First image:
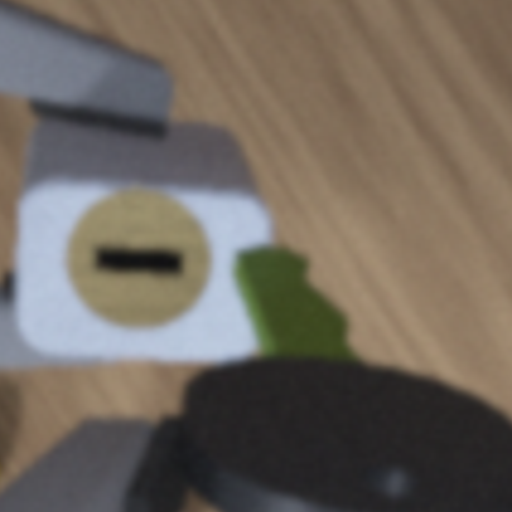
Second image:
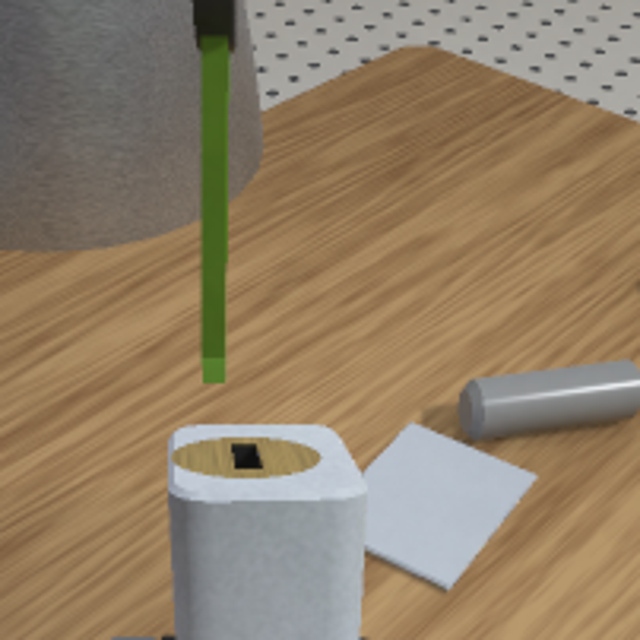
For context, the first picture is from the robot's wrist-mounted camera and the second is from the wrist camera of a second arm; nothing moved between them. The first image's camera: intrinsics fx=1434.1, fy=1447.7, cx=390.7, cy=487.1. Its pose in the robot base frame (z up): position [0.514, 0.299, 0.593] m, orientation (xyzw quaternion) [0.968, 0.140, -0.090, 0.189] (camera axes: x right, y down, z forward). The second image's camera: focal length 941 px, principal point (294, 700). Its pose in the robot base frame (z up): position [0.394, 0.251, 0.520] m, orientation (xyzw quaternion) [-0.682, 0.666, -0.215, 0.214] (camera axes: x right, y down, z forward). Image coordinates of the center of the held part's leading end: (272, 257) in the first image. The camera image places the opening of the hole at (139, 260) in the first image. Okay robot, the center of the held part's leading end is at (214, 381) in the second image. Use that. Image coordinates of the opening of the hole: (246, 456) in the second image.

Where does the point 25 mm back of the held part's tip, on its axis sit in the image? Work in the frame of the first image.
(317, 355)

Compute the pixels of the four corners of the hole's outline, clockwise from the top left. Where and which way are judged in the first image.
(95, 245), (184, 250), (183, 275), (94, 270)

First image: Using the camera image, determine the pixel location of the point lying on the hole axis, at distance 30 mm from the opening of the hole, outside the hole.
(153, 370)

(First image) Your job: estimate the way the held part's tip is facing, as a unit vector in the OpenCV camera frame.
[-0.22, -0.47, 0.86]

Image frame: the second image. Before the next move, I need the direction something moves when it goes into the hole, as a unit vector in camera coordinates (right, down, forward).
[-0.02, 0.87, 0.50]

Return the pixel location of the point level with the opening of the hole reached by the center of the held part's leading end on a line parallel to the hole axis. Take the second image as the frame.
(215, 424)

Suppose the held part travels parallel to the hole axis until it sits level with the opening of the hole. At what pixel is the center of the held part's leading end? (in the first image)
(267, 243)

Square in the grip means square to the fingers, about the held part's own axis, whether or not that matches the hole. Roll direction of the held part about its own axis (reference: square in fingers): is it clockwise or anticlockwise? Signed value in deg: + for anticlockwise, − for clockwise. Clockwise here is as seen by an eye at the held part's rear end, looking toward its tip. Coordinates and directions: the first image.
-12

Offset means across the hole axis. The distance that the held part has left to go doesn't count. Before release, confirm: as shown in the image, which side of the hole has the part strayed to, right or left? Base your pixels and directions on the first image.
Right

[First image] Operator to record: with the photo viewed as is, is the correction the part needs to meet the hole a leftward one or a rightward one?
Leftward

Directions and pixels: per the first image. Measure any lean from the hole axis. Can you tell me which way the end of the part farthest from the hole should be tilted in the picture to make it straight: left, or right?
Left

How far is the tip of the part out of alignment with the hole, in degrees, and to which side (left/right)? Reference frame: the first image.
2 degrees, left

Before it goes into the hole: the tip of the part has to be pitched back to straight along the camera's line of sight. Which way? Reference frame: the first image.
Away from the lens
